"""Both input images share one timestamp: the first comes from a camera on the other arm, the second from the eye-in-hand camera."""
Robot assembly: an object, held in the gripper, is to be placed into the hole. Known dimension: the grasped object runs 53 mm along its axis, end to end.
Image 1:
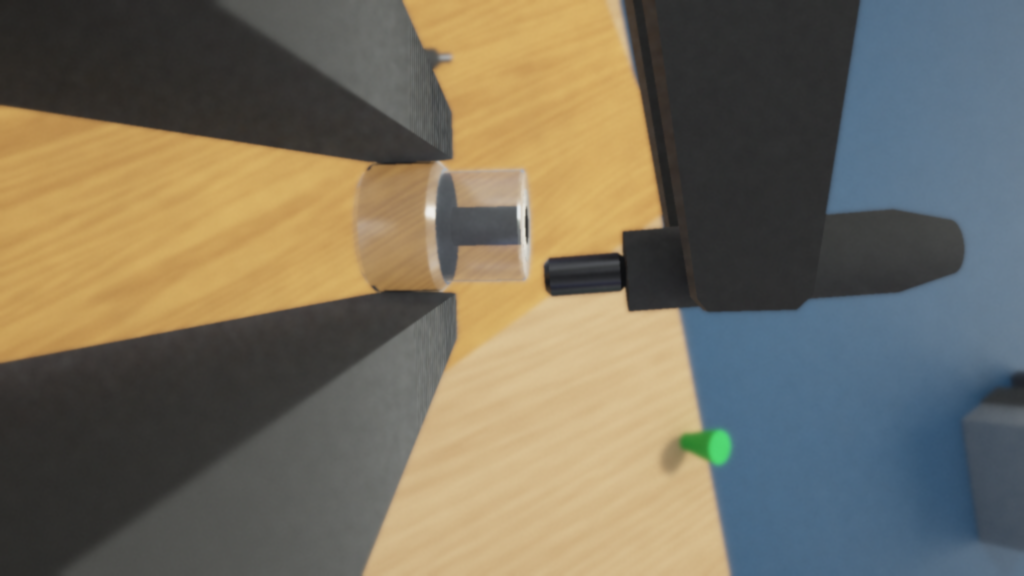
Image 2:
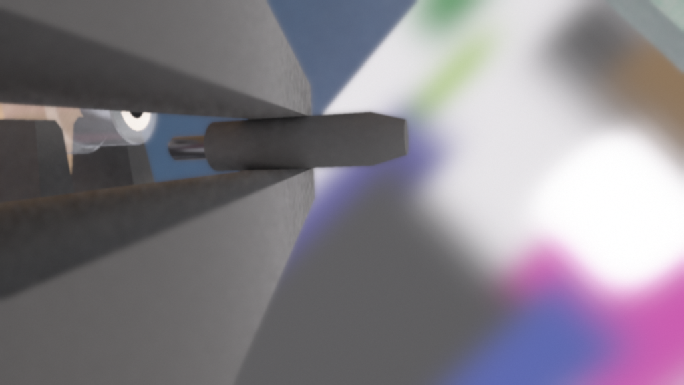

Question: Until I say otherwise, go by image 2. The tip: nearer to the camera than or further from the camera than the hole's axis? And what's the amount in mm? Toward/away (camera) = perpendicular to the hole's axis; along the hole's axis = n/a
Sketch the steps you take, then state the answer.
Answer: Image 2: tip at x=172, y=149, hole at x=135, y=104
Image 1: tip at x=544, y=277, hole at x=526, y=225
Let g be the gap along the axis, d the offset away from image 2's camera, and s the offset downward in image 2
s ≈ 10.0 mm
In image 2 it looks 6.6 mm out along the axis: 0.84 g + 0.54 d - 0.03 s = 6.6
In image 1 it looks 7.2 mm across the axis (down is positive): 1.0 d - 0.02 s = 7.2
Solving: g = 3.5 mm, d = 7.4 mm
Final answer: 7.4 mm further

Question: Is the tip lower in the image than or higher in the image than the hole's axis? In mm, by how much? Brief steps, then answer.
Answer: Tip at x=172, y=149, hole at x=135, y=104
Gap along the axis ≈ 3.4 mm
Pushed straight in, it lands at x=159, y=149
Its miss has a component of 46.1 px toward the bottom of the picture
Scale that way ≈ 4.63 px/mm
Offset = 46.1 / 4.63 = 10.0 mm
Final answer: 10.0 mm lower

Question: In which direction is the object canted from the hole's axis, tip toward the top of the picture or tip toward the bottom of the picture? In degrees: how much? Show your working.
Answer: Tip at x=172, y=149
50 mm back along its center line: x=392, y=137
If it were straight, that would be at x=394, y=141
The difference has a component of 4.7 px toward the top of the picture
At about 4.93 px/mm, that's 4.7 / 4.93 = 1.0 mm
Its back end leans asin(1.0 / 50) = 1° that way, so its tip points toward the bottom of the picture
Final answer: 1 degree down

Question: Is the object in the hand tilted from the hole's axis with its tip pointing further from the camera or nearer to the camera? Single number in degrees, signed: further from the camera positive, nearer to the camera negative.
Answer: 4
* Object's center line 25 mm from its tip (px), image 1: x=731, y=263
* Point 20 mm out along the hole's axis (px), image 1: x=661, y=222
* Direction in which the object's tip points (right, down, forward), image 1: [-0.99, 0.07, 0.10]
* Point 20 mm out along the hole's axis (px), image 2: x=224, y=99
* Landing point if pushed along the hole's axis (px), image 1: x=520, y=277
